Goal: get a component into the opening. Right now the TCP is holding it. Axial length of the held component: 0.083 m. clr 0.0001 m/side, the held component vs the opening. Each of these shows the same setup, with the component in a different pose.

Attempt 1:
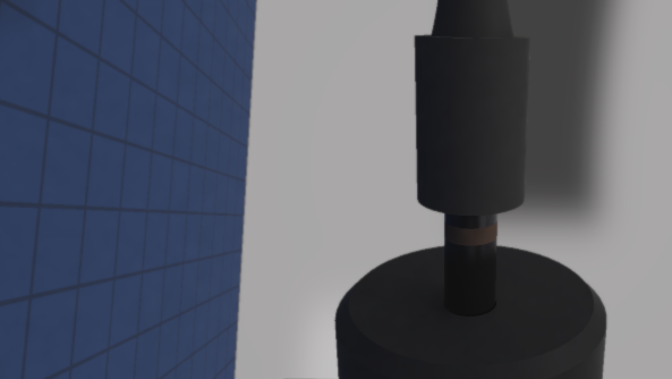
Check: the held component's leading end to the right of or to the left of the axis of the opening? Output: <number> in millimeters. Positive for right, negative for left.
0.0

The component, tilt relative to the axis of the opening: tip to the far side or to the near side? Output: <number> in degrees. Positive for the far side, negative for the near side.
0

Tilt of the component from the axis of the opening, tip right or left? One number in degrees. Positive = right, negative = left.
0

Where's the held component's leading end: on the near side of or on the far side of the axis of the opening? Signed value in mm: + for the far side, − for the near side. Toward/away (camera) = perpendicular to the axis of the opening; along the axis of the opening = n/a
0.0

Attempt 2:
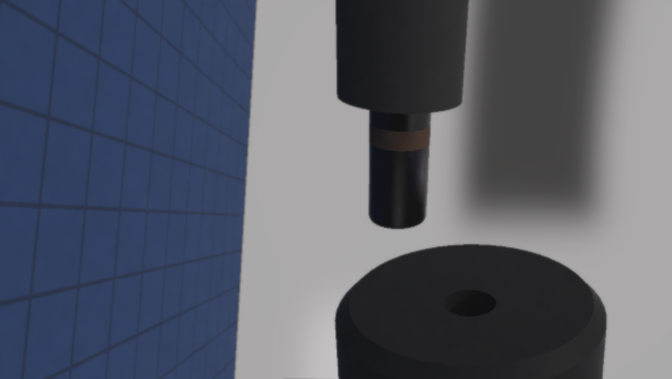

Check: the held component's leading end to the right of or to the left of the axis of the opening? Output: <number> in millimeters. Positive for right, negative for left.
-9.9

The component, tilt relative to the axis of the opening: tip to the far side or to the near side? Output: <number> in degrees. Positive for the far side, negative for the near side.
6

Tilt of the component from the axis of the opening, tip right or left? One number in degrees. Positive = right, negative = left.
-3

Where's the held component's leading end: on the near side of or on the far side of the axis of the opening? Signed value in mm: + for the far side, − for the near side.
-3.5

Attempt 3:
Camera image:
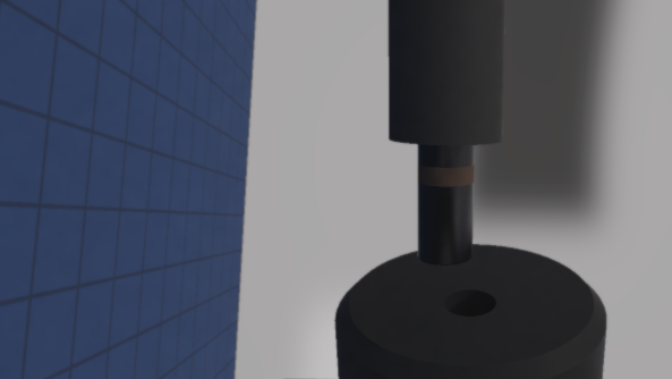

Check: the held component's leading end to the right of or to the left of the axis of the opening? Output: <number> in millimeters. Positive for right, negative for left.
-3.5

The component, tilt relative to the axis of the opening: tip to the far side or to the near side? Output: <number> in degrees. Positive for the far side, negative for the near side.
-7

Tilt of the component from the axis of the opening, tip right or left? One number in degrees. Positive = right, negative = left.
0

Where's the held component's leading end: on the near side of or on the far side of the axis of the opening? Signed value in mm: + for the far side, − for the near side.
-3.0

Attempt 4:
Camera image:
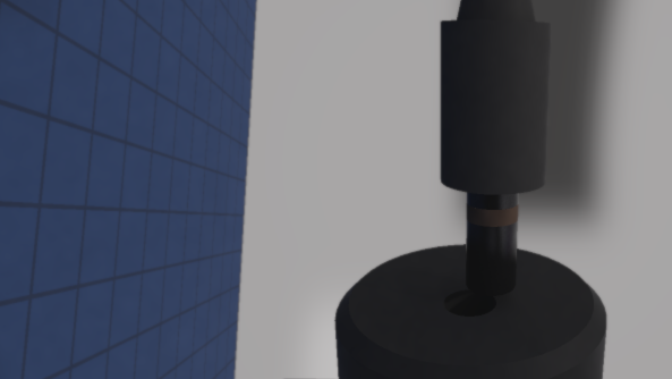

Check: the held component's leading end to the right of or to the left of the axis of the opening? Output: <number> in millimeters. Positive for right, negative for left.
3.0

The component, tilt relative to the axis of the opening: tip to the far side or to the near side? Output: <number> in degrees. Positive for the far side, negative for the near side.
-2

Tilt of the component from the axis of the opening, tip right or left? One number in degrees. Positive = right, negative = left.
0

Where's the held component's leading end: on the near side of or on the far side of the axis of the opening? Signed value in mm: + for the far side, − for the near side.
1.7

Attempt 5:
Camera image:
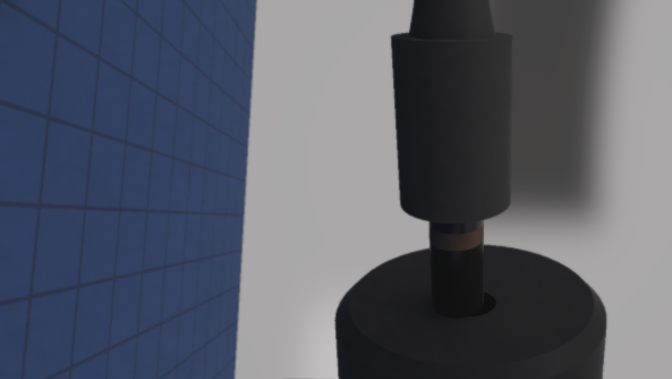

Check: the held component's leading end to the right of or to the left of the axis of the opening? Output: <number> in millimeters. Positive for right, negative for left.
-1.8

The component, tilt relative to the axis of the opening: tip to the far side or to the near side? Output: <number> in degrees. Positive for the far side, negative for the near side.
4

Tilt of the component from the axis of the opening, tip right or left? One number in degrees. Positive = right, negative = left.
1

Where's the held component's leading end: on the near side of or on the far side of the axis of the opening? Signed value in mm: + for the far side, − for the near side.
-1.0

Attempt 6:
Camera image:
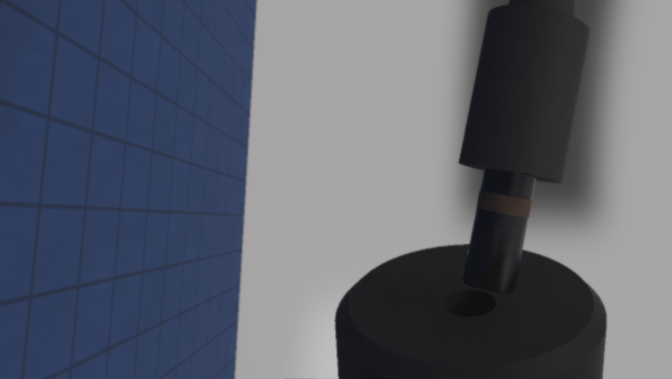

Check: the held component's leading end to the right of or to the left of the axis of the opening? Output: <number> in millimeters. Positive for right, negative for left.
2.6

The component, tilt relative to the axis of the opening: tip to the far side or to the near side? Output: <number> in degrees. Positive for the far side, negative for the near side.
-18

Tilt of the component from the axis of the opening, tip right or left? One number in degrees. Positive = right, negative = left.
-10

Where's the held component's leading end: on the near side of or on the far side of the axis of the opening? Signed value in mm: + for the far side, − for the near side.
-3.1

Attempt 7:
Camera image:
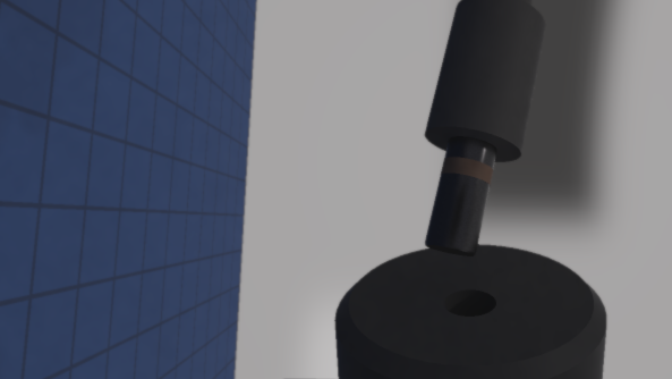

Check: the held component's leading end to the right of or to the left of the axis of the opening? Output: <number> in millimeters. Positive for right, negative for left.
-3.0

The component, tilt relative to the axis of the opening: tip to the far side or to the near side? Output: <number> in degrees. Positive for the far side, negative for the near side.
-30

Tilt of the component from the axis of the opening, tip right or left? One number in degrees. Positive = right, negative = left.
-12
